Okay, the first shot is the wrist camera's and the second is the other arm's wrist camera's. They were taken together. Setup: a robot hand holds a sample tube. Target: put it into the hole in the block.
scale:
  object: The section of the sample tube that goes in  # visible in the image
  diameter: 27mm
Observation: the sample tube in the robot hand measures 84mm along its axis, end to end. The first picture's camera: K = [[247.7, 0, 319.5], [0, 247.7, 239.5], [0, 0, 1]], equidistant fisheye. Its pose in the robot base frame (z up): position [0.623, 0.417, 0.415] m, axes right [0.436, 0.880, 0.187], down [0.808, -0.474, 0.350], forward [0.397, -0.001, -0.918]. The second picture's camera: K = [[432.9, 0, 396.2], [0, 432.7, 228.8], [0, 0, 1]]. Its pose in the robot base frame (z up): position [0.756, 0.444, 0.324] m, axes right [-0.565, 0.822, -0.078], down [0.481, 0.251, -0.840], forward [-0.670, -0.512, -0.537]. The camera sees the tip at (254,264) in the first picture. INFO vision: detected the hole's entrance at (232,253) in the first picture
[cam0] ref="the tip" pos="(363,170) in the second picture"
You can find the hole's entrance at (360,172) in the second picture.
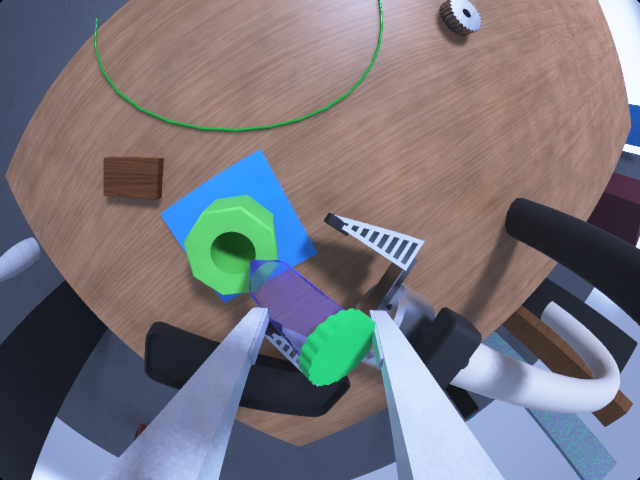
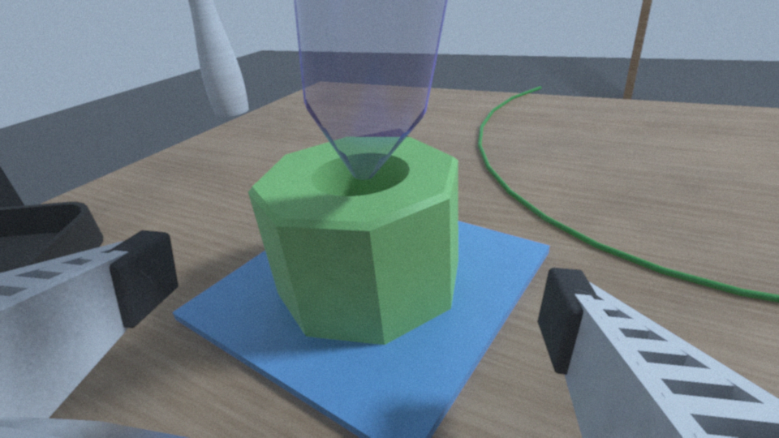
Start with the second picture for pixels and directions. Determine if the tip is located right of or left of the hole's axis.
right
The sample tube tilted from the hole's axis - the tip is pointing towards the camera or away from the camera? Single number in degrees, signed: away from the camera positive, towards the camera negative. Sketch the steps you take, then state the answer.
If it were straight, the sample tube would be seen about 66° from end-on
It's seen about 41° from end-on
Its back end leans 66 - 41 = 25° towards the camera, so its tip points away from the camera
So: +25
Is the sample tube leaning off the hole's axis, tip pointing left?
yes
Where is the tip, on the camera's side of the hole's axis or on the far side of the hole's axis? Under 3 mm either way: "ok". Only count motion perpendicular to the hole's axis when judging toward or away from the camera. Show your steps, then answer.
The second picture: tip at (363,170), hole at (360,172)
The first picture: tip at (254,264), hole at (232,253)
Let g be the gap along the axis, d the offset away from the second picture's camera, and s the offset to the right in the second picture
s ≈ 0.9 mm
In the second picture it looks 0.6 mm out along the axis: 0.91 g + 0.42 d = 0.6
In the first picture it looks 15.0 mm across the axis (right is positive): -1.0 d - 0.05 s = 15.0
Solving: g = 7.6 mm, d = -15.0 mm
So: camera's side
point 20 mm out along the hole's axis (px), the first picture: (228,268)
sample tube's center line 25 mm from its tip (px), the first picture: (272,283)
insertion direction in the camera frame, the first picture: [-0.19, -0.35, 0.92]
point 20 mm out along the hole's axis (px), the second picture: (351,107)
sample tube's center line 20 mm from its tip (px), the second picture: (365,111)
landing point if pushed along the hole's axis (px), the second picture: (366,195)
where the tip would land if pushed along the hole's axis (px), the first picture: (255,259)
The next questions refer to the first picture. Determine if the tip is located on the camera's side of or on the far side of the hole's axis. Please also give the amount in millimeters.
0.1 mm to the far side
